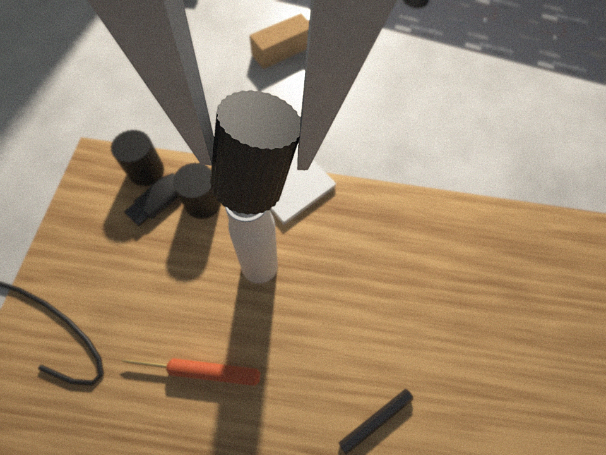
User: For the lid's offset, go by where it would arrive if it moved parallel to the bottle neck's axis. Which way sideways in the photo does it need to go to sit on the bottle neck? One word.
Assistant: left
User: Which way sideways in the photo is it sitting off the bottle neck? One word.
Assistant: right
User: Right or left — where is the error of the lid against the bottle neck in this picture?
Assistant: Right
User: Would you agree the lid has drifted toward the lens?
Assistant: Yes
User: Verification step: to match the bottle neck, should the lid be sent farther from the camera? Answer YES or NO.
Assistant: YES
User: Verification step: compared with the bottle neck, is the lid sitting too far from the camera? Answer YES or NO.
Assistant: NO
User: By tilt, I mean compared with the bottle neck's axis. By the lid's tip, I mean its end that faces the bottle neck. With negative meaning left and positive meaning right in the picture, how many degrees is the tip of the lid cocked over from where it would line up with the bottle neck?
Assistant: -14°
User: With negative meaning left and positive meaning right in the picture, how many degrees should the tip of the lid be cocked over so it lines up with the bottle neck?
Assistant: 14°
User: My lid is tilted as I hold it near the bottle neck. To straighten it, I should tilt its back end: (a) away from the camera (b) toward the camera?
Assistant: b
